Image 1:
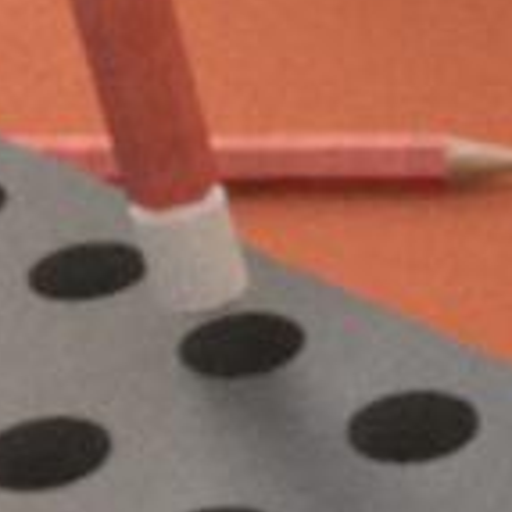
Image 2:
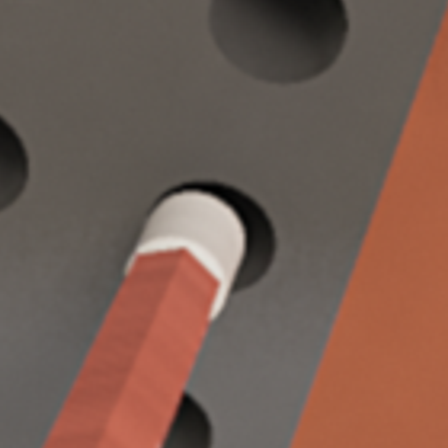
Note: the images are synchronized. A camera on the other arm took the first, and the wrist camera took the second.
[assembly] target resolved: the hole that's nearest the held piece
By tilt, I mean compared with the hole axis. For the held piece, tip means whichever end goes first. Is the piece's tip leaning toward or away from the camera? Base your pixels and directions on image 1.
It's leaning toward the camera.

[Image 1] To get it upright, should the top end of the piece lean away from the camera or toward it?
toward

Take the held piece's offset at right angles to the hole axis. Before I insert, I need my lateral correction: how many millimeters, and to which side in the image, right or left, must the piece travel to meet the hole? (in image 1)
2.5 mm, right

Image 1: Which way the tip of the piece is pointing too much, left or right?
It points too much to the right.

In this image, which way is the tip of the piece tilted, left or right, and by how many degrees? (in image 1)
Right, 6 degrees

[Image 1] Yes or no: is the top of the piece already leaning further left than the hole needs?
yes

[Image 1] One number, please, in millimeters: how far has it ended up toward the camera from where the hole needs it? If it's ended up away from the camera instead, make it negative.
-1.5 mm

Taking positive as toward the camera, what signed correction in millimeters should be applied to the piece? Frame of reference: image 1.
+1.5 mm

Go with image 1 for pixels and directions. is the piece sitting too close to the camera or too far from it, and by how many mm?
too far from the camera, 1.5 mm
